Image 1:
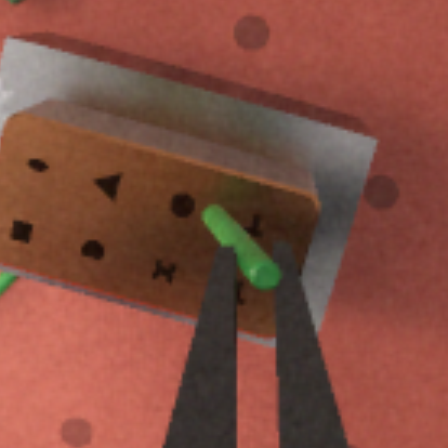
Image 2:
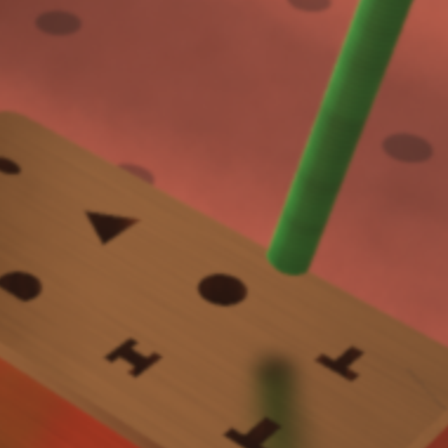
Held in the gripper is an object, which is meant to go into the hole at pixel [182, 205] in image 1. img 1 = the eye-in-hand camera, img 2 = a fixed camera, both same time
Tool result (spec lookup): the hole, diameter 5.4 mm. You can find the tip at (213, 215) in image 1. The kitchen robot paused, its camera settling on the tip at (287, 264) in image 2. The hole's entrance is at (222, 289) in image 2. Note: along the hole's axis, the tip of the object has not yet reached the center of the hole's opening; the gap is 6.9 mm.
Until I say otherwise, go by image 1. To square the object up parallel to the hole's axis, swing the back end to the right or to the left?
left
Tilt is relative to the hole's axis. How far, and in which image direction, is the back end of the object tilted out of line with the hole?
10° to the right
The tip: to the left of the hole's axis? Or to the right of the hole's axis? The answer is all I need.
right
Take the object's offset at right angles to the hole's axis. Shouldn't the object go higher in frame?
Yes
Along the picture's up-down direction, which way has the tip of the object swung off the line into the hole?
Downward
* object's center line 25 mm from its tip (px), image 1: (230, 235)
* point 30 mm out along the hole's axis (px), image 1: (170, 233)
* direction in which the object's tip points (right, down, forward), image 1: [-0.13, -0.18, 0.97]
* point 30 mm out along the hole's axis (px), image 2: (249, 54)
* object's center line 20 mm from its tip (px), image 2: (344, 113)
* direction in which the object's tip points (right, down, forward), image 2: [-0.21, 0.79, 0.57]
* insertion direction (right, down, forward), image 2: [-0.05, 0.83, 0.55]
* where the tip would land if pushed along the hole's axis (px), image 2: (280, 315)
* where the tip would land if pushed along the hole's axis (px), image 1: (215, 209)
